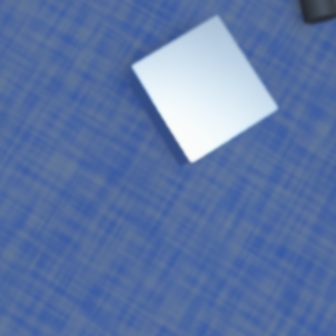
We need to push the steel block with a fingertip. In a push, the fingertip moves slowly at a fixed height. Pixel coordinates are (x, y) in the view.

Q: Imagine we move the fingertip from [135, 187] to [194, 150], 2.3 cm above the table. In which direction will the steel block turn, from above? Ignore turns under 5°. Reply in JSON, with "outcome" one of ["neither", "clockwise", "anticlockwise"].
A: {"outcome": "anticlockwise"}
